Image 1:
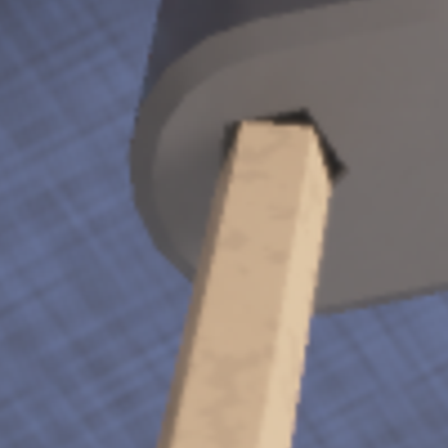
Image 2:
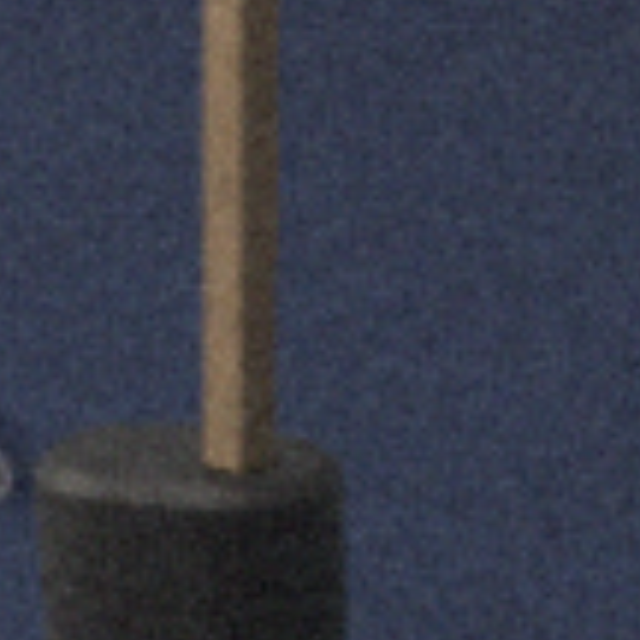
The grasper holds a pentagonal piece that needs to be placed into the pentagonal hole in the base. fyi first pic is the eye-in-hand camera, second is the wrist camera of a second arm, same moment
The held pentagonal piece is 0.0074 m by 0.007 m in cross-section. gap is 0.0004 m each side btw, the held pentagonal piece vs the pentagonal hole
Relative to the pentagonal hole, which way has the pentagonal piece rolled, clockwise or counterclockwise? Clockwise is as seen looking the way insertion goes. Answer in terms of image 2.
Clockwise

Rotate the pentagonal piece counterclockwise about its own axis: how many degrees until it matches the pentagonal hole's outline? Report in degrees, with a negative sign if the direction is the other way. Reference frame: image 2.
17

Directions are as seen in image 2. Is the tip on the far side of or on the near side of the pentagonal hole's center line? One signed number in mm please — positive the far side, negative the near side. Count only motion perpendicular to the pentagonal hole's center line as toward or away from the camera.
-0.2

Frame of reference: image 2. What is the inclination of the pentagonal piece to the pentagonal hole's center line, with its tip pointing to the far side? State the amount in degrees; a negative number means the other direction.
1

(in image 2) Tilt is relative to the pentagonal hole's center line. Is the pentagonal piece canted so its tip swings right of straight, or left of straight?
Left
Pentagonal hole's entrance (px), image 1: (278, 165)
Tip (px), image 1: (275, 166)
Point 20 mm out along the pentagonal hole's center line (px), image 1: (262, 318)
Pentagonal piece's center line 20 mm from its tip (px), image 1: (245, 323)
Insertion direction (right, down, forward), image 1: [-0.10, -0.39, 0.91]
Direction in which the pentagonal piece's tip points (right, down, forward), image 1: [-0.06, -0.40, 0.91]
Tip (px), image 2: (239, 460)
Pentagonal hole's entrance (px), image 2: (238, 463)
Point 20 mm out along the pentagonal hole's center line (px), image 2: (231, 279)
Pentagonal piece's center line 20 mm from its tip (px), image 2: (240, 277)
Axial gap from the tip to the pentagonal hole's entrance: 0.3 mm
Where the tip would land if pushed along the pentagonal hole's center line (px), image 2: (239, 463)
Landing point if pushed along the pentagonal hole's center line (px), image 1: (275, 164)
